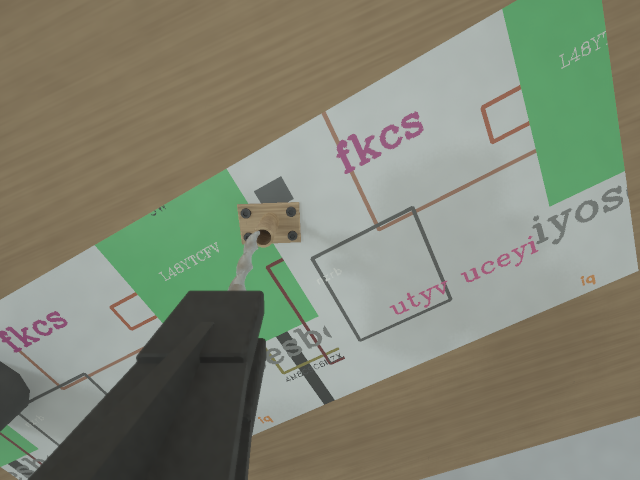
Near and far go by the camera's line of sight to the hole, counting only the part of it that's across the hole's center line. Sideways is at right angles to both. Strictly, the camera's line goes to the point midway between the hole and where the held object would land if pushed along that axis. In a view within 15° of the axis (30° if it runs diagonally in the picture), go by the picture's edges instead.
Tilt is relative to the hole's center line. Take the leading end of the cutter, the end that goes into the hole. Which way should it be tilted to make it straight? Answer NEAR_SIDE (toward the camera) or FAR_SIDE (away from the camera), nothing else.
FAR_SIDE
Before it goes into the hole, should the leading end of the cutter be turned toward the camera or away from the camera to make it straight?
away
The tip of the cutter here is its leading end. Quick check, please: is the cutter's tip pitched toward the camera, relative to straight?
Yes
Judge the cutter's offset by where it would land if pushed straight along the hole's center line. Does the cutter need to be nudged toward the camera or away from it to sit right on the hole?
Away from it
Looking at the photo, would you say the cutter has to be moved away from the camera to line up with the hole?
Yes
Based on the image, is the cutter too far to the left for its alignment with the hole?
Yes
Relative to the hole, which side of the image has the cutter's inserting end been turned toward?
Left
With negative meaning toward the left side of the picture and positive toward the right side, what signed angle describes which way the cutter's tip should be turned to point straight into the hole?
+5°
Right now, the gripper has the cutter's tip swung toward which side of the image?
Left
